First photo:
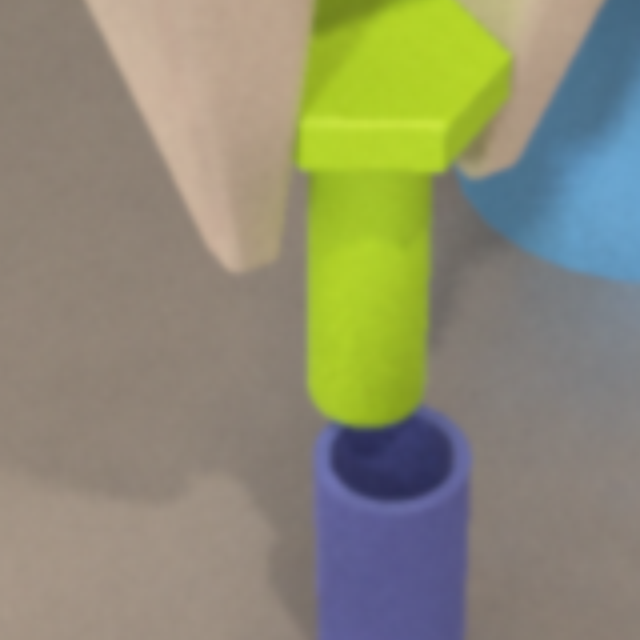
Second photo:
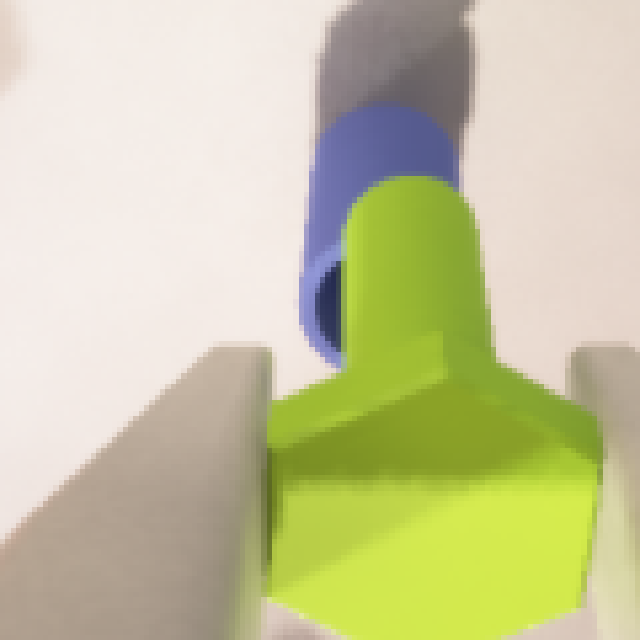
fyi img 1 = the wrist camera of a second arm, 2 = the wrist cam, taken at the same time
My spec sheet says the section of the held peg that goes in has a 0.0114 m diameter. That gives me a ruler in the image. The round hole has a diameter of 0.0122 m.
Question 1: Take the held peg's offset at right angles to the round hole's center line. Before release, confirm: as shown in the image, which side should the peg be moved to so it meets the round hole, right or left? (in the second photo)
Left
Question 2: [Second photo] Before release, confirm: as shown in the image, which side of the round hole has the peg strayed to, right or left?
Right
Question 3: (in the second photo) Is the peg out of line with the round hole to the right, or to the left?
right
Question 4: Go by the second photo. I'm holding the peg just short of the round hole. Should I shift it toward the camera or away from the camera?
I should shift it away from the camera.
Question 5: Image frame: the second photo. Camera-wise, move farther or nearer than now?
Farther
